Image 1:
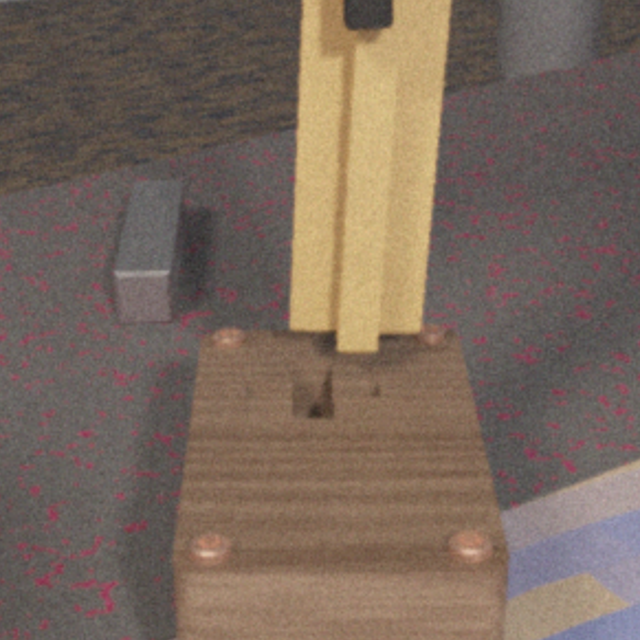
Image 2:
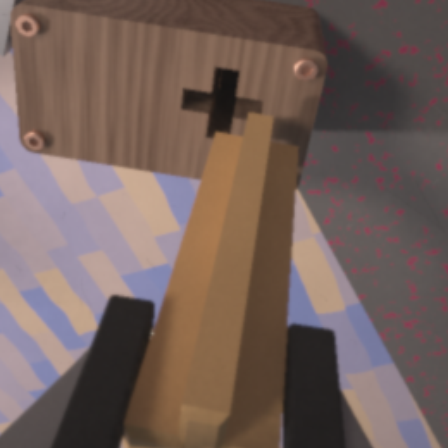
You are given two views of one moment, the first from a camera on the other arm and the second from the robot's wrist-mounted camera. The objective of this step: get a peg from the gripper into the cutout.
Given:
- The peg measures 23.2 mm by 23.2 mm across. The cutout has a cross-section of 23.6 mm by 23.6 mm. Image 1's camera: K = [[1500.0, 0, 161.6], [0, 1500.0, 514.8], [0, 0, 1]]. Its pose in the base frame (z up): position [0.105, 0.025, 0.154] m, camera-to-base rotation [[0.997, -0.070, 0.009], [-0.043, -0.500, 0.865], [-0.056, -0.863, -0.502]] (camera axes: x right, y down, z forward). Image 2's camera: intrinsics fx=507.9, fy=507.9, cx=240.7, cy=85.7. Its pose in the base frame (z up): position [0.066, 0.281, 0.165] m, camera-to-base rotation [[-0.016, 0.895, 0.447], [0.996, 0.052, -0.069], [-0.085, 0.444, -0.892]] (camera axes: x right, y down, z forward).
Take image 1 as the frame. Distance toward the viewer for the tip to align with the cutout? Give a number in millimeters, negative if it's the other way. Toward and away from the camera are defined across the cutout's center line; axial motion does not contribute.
11.5
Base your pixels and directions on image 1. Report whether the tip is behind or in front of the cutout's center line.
behind
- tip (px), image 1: [353, 328]
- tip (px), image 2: [256, 146]
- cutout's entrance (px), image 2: [222, 105]
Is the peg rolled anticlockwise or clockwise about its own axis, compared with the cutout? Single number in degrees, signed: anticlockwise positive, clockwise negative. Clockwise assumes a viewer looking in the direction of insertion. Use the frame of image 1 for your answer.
1
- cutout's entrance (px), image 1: [312, 388]
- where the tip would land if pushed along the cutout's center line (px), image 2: [257, 133]
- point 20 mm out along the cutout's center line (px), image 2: [212, 143]
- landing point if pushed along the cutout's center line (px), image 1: [353, 361]
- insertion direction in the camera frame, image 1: [0.06, 0.86, 0.50]
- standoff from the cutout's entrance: 6.7 mm
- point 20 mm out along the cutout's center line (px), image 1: [312, 283]
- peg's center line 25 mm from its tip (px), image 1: [362, 196]
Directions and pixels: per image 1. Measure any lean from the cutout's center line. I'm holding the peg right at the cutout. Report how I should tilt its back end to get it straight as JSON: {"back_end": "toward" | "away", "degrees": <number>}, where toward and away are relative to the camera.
{"back_end": "away", "degrees": 2}
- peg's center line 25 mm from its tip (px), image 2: [244, 207]
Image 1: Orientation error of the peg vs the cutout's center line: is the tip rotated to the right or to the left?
left
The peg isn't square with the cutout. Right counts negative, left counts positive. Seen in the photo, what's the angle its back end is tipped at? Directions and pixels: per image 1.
-3°
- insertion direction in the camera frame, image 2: [0.08, -0.44, 0.89]
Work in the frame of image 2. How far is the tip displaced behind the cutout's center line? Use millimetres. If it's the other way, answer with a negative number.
7.5
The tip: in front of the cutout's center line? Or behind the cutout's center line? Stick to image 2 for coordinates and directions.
behind
